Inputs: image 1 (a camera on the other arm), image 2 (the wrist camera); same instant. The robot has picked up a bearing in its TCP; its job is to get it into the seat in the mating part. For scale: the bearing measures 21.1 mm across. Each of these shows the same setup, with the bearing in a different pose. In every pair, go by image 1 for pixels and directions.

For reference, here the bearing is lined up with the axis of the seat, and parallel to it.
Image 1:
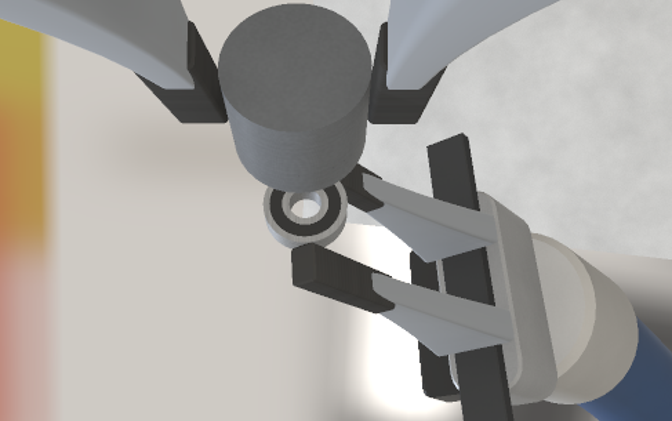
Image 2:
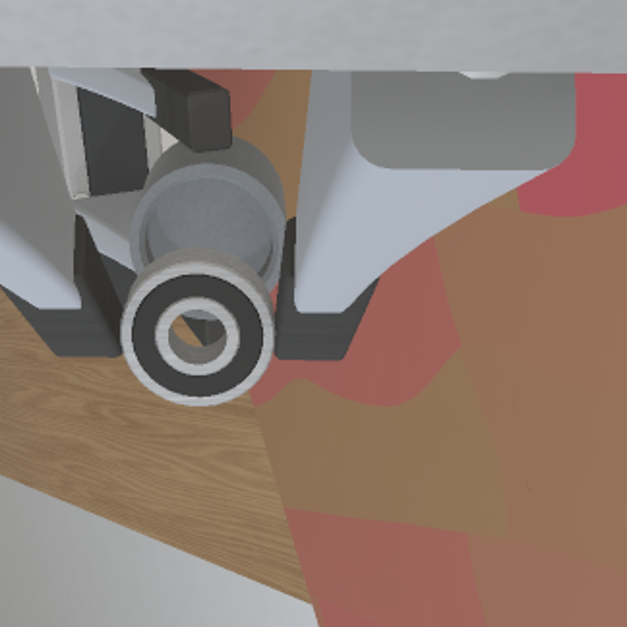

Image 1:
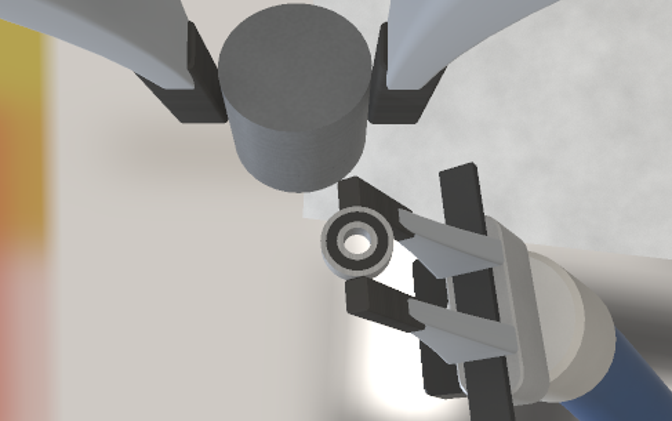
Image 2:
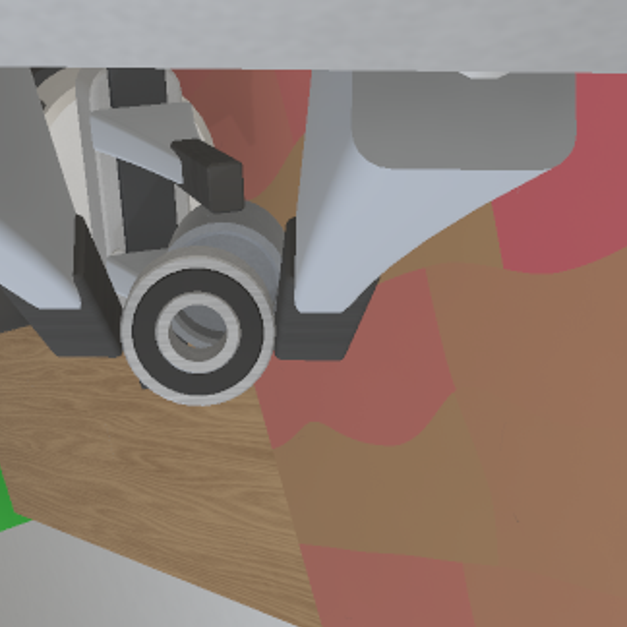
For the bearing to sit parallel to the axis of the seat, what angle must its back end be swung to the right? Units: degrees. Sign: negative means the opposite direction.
-2
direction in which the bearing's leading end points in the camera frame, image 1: [-0.03, -0.36, -0.93]

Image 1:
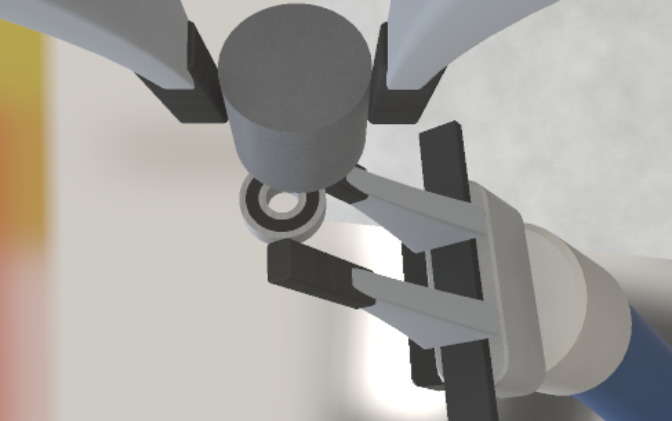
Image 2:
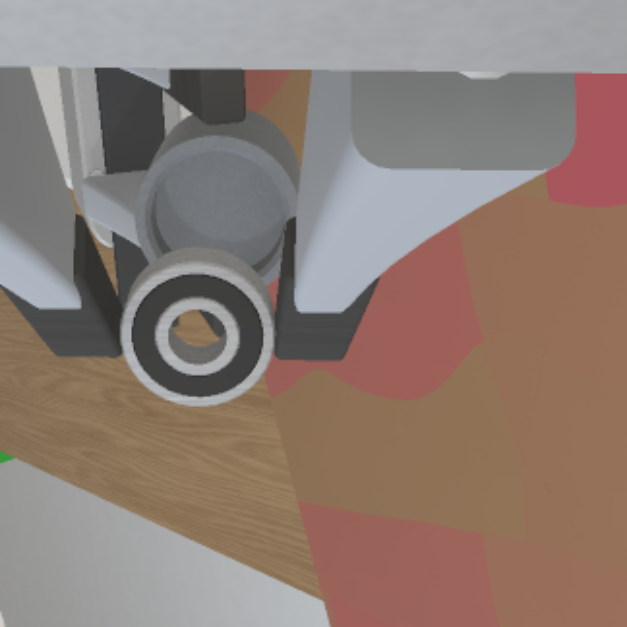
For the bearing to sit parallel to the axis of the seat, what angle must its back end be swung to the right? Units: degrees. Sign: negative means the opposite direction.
0
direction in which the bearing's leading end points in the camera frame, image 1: [0.00, -0.37, -0.93]
